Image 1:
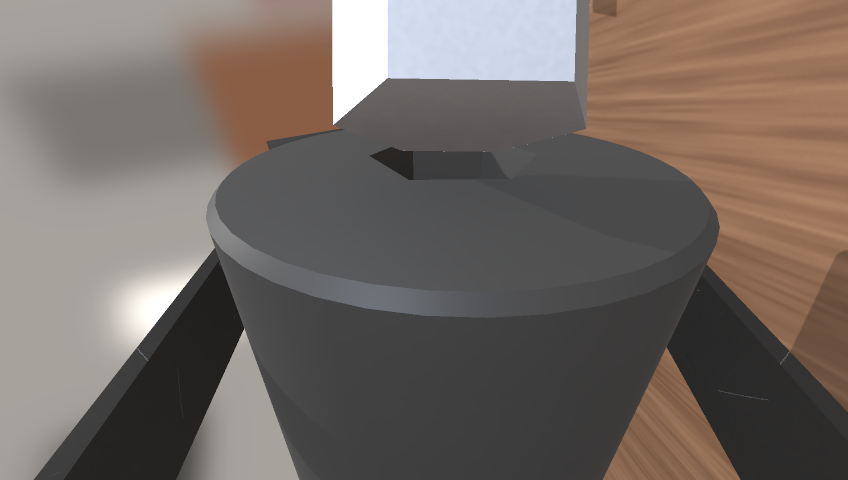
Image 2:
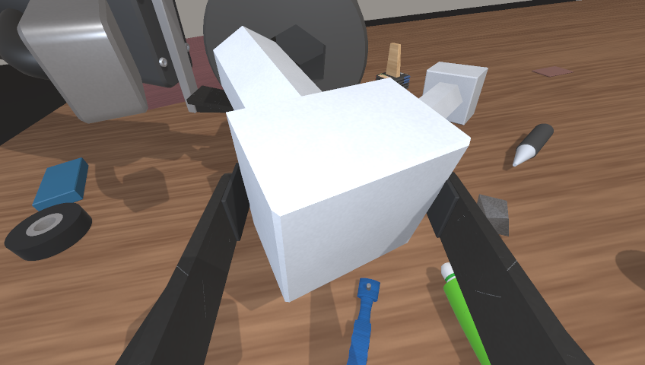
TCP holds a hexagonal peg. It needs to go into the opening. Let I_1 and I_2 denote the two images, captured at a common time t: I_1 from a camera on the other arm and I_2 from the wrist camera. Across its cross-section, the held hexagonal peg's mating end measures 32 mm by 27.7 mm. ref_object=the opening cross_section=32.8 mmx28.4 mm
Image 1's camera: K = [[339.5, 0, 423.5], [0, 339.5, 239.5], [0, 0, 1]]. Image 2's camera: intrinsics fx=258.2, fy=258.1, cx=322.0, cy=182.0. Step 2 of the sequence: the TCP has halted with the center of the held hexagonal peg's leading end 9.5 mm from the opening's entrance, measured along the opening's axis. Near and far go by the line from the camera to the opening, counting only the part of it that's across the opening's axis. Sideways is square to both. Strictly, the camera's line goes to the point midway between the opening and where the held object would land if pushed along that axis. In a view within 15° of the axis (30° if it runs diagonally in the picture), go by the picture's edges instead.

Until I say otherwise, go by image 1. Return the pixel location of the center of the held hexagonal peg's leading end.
(460, 127)
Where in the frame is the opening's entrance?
(453, 154)
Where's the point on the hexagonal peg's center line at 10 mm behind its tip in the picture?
(461, 45)
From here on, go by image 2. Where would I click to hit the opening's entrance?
(296, 61)
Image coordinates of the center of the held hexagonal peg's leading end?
(248, 64)
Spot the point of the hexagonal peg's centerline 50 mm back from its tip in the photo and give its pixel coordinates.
(290, 123)
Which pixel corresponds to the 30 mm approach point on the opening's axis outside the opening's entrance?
(291, 91)
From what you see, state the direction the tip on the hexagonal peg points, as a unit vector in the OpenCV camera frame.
[-0.46, -0.68, 0.57]
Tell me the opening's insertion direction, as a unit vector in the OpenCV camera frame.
[-0.01, -0.73, 0.68]
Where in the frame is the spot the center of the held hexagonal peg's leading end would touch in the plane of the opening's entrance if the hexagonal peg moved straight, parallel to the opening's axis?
(251, 55)
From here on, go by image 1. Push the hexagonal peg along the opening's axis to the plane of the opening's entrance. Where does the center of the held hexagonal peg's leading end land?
(457, 197)
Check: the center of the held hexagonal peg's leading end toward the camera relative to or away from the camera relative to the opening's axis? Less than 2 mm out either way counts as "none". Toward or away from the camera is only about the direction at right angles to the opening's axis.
toward
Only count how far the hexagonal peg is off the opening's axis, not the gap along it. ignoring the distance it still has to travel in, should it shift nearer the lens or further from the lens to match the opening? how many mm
further from the lens, 21.6 mm
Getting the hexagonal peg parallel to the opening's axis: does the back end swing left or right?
right
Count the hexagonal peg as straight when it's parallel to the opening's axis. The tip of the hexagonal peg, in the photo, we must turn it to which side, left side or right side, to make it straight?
left
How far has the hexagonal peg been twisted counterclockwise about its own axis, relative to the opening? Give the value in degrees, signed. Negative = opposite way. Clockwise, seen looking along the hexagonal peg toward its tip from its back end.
1
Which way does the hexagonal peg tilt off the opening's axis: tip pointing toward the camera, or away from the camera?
toward
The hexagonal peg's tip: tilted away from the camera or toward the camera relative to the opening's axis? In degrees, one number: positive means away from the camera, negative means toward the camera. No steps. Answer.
-27
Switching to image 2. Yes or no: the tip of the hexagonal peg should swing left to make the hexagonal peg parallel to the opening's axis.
no
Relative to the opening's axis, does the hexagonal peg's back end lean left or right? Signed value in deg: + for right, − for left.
26
